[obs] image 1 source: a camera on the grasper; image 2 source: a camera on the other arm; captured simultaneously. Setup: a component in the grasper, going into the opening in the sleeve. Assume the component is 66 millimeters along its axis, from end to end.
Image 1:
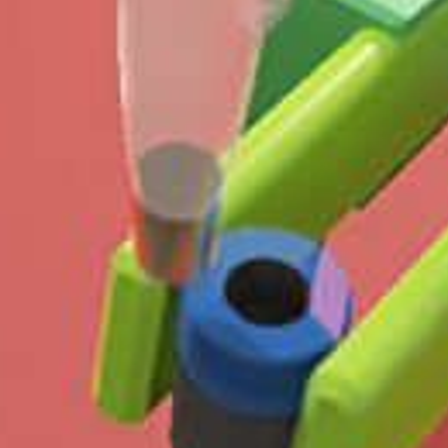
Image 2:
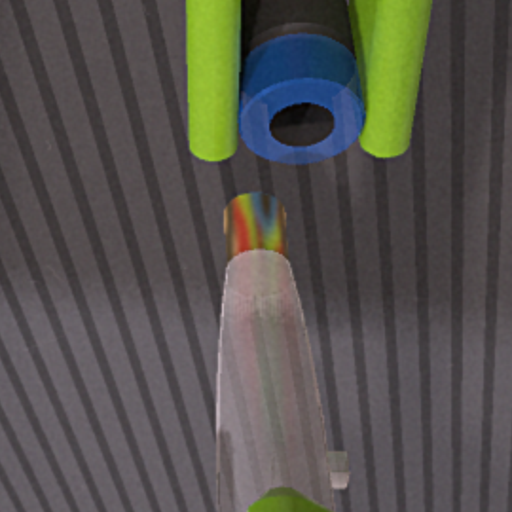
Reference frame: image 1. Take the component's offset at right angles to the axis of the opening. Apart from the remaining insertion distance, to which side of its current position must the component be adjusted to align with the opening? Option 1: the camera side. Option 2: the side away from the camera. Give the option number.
2
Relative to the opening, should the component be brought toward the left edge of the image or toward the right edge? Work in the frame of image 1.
It should be brought toward the right edge.
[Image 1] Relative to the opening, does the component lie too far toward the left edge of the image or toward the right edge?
It lies too far toward the left edge.
